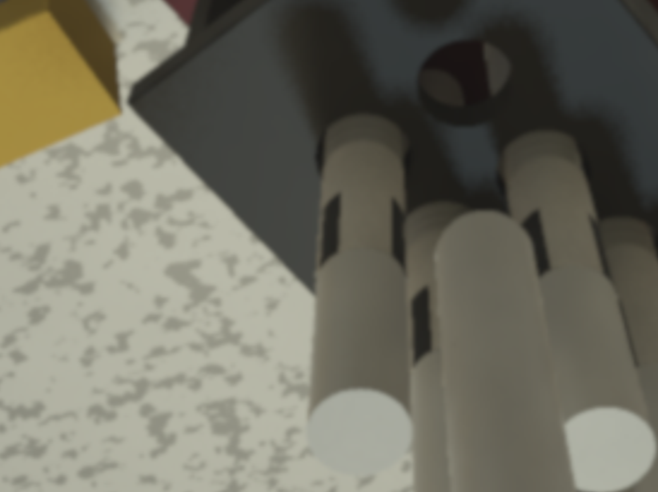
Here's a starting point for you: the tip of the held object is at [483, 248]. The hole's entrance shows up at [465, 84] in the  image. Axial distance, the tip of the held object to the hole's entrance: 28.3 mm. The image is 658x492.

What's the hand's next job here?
It's lined up and straight, so slide it straight in.
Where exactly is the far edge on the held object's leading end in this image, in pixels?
[487, 285]
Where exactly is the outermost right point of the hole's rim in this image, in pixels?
[514, 77]
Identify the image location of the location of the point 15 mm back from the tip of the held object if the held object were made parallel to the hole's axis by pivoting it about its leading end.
[498, 369]
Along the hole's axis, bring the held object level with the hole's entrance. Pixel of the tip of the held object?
[462, 86]
